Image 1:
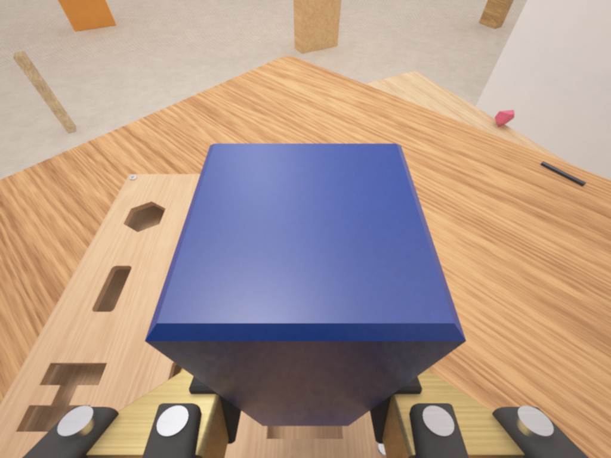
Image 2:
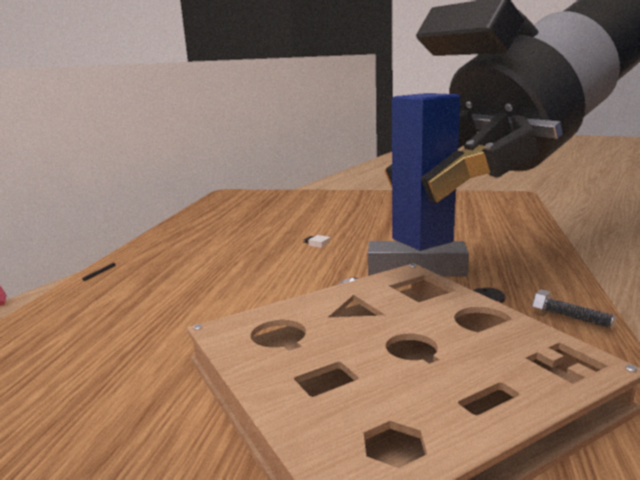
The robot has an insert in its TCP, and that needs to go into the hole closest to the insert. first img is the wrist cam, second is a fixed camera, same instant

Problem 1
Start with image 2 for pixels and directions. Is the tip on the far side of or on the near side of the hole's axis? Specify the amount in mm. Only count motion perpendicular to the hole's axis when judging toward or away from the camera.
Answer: 0 mm
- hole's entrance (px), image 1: [304, 395]
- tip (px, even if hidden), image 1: [305, 379]
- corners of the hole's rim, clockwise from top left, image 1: [271, 357], [337, 357], [343, 438], [266, 438]
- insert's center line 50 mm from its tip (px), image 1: [305, 335]
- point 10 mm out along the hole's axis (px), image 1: [304, 391]
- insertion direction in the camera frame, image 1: [0.00, 0.62, 0.79]
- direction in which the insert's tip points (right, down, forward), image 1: [0.00, 0.62, 0.79]
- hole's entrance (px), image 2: [421, 287]
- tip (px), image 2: [422, 241]
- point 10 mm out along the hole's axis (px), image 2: [422, 274]
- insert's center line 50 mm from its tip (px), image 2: [424, 166]
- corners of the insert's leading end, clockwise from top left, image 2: [394, 240], [424, 232], [451, 242], [420, 251]
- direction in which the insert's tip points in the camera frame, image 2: [0.04, 0.94, 0.33]
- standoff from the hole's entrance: 34 mm
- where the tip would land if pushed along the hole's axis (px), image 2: [421, 287]
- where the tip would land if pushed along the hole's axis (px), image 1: [305, 395]
